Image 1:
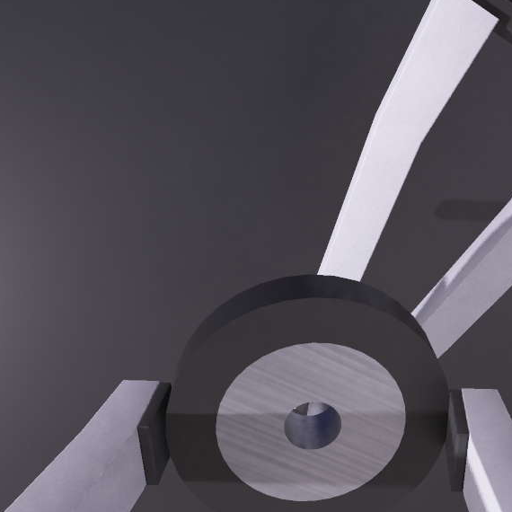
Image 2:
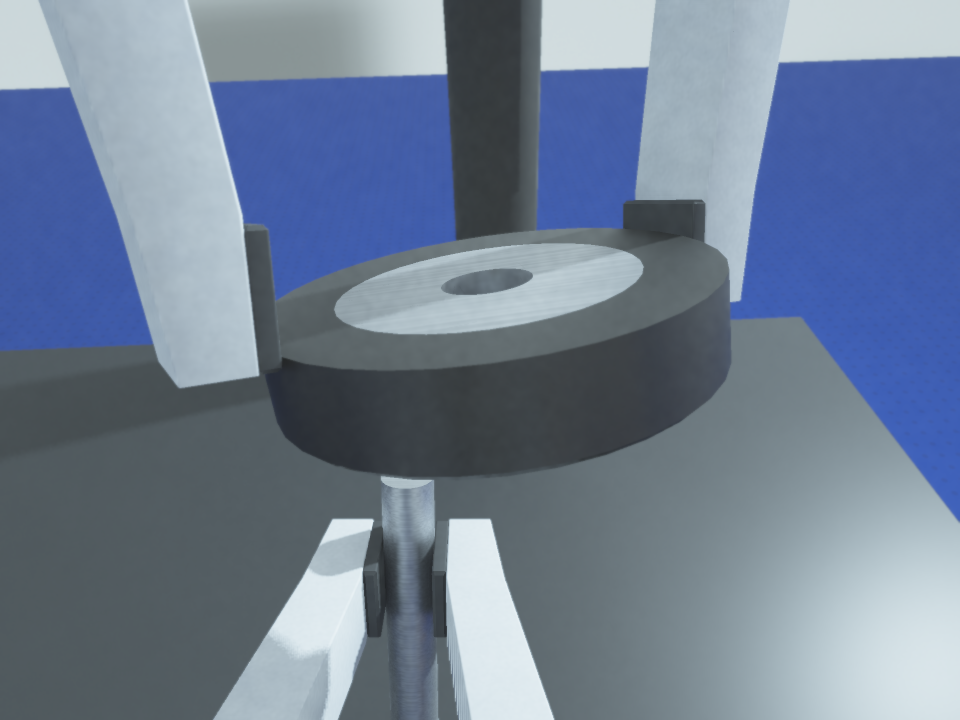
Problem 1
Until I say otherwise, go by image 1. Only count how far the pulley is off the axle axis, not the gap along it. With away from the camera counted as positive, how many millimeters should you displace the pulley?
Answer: 28.2 mm
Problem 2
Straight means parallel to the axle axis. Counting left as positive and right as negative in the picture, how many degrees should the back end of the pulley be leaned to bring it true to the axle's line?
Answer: 9°
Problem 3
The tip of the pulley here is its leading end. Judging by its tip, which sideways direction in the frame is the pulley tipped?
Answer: Left
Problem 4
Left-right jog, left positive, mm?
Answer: -4.0 mm
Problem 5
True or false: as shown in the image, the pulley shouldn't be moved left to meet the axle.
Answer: True
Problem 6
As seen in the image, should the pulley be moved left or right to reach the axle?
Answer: Right
